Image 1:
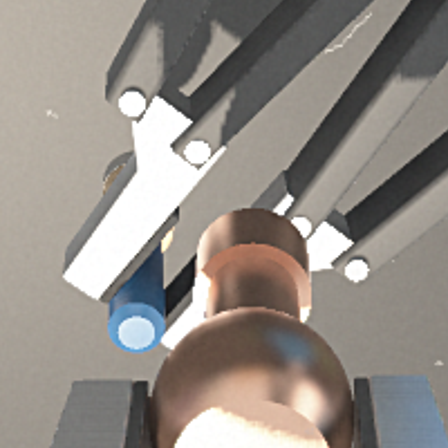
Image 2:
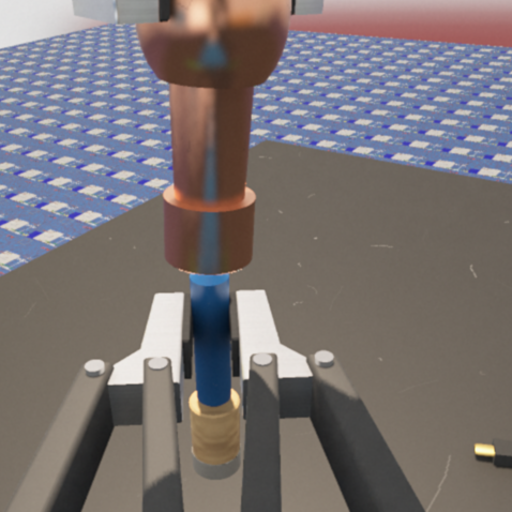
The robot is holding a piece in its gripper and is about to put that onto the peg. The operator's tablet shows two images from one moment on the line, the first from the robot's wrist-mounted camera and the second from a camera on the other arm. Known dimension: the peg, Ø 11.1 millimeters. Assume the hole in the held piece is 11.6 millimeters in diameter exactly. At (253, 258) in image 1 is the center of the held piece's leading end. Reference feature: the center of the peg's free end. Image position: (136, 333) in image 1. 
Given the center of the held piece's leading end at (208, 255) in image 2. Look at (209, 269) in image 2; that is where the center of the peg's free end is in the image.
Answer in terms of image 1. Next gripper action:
Swing the piece's tail end 4° right, pivoting on its leading end. Move the piece 22 mm left and 26 mm away from the camera. Then slide it straight on.
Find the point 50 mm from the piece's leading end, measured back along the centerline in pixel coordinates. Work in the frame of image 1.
(252, 415)
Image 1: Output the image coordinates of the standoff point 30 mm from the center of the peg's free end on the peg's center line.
(136, 415)
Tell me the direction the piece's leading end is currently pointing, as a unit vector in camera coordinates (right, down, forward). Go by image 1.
[-0.05, -0.51, 0.86]
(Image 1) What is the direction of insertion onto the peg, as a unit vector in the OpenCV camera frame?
[-0.12, -0.50, 0.86]
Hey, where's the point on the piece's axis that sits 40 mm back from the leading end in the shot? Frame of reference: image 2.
(211, 67)
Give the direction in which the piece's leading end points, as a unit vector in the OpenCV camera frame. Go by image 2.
[-0.05, 0.88, 0.47]
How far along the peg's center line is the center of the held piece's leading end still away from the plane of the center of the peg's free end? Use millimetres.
23 mm
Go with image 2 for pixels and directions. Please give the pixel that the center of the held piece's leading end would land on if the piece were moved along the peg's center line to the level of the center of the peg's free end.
(211, 339)
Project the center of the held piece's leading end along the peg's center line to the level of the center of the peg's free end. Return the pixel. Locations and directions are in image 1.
(244, 205)
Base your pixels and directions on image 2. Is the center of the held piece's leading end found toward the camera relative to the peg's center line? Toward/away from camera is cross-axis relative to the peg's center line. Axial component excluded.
yes
